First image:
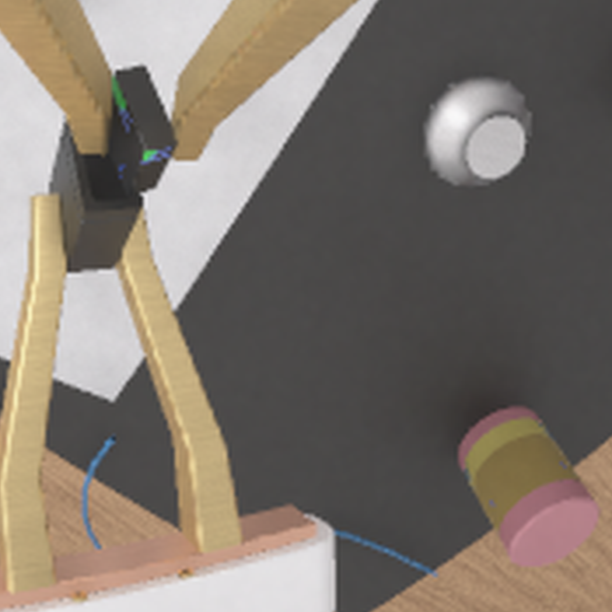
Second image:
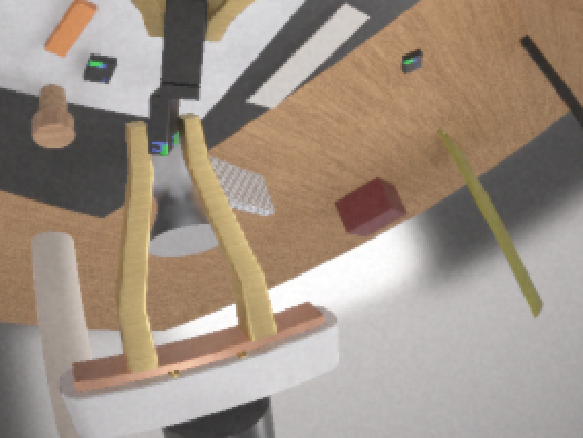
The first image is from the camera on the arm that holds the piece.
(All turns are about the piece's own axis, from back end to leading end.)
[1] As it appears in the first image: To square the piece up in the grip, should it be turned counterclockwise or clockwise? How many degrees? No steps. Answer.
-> 25.0° clockwise

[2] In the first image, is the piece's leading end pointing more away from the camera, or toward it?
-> away
